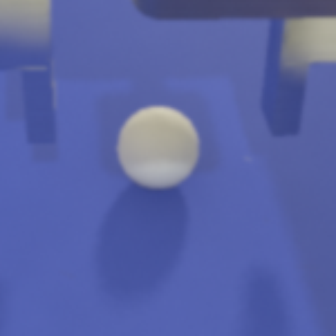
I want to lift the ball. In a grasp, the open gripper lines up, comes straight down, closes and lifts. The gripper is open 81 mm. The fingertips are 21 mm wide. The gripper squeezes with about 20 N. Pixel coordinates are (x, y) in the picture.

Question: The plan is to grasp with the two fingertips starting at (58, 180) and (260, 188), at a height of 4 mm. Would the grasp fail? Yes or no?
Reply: No
